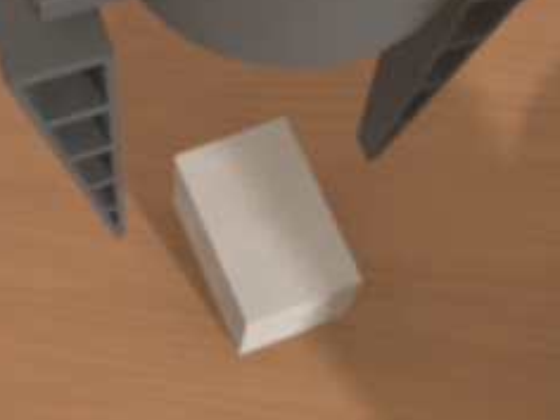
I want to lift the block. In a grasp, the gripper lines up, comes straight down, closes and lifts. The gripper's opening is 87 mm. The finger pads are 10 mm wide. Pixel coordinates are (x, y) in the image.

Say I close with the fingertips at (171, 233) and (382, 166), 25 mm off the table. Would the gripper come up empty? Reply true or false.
false
